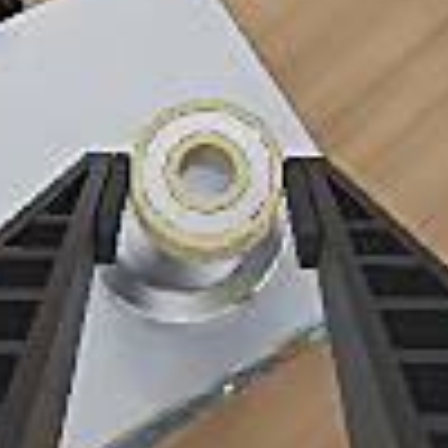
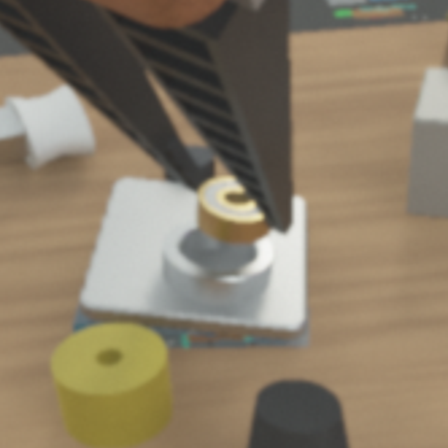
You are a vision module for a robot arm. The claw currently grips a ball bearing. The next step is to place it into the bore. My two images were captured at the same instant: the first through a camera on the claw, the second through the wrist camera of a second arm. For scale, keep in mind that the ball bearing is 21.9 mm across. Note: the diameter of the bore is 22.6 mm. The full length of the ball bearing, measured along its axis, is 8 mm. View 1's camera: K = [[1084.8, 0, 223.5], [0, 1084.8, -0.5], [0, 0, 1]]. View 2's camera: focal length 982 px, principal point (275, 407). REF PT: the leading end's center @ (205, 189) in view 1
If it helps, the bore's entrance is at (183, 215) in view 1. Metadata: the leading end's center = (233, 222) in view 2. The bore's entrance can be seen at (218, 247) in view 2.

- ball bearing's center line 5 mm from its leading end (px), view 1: (206, 177)
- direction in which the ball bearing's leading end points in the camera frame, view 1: [-0.03, 0.49, 0.87]
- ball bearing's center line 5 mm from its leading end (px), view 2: (236, 206)
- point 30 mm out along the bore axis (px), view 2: (226, 151)
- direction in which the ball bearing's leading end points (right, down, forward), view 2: [-0.15, 0.73, 0.67]
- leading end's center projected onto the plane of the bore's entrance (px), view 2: (231, 251)
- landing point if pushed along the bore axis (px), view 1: (207, 210)
